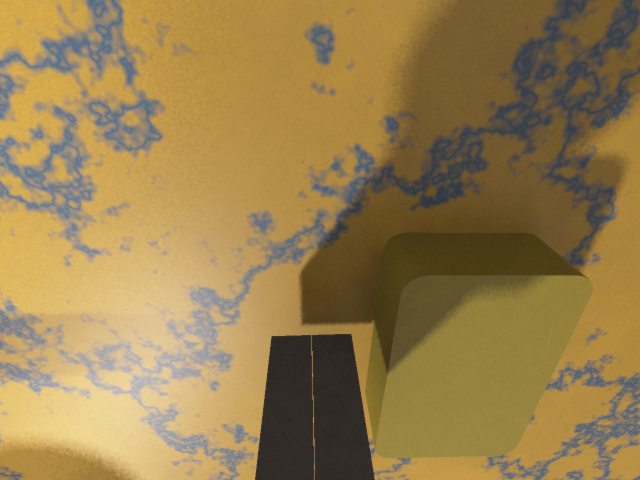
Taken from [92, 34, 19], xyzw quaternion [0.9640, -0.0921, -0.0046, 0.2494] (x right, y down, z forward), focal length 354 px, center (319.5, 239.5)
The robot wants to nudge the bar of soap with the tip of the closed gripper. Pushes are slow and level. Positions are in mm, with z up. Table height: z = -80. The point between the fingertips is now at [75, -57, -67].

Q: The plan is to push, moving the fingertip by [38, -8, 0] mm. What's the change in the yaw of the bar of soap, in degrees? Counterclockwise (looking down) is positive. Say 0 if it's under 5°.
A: 0

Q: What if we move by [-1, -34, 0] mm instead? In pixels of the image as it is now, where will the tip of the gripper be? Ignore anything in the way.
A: [325, 420]
